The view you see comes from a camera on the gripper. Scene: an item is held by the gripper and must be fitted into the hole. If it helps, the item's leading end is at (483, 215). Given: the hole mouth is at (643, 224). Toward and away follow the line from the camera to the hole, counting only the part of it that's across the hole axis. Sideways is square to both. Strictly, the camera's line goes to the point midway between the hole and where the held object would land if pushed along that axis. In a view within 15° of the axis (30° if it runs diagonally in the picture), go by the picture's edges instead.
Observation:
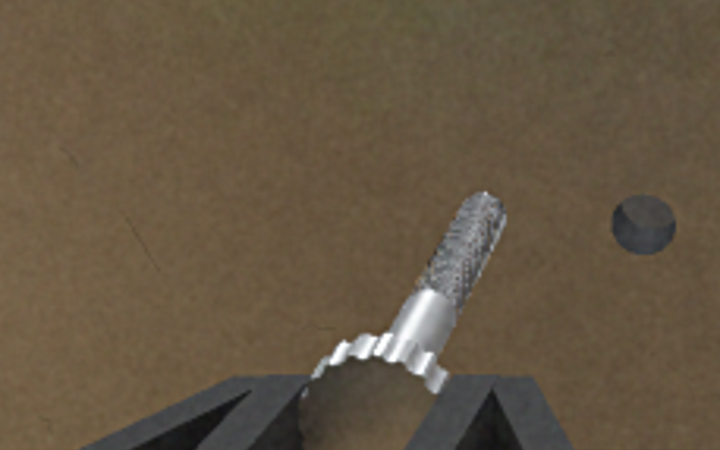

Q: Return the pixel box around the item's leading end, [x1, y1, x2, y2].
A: [458, 192, 507, 238]
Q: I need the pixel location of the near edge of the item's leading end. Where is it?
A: (492, 194)
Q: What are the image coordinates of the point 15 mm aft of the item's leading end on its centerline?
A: (424, 324)
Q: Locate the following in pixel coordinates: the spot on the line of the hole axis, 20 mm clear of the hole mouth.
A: (596, 363)
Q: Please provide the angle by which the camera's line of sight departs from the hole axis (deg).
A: 24
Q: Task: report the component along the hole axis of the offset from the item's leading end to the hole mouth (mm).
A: 10.6
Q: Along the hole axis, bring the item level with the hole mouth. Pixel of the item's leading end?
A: (517, 152)
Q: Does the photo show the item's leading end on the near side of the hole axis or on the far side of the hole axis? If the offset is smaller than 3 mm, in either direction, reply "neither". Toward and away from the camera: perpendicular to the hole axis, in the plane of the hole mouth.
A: neither
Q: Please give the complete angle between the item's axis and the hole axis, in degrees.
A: 0
